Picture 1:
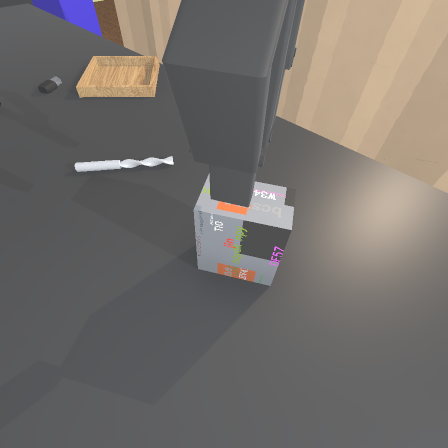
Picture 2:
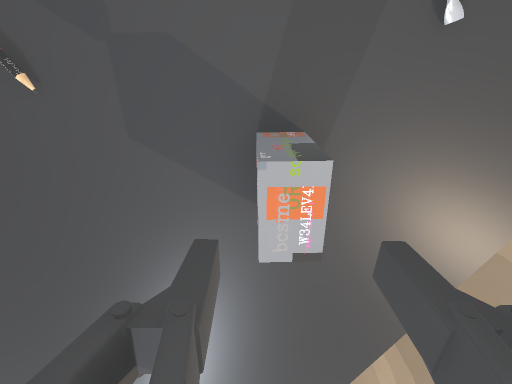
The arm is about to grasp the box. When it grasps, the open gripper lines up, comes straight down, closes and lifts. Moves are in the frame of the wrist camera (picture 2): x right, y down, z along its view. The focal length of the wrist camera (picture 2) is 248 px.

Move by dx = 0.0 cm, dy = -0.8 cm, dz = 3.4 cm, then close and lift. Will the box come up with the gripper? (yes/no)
no

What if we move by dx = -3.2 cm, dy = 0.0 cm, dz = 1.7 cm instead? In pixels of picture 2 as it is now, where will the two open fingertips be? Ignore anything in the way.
(156, 248) and (291, 250)

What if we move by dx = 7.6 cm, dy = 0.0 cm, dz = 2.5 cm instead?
(378, 245) and (503, 246)
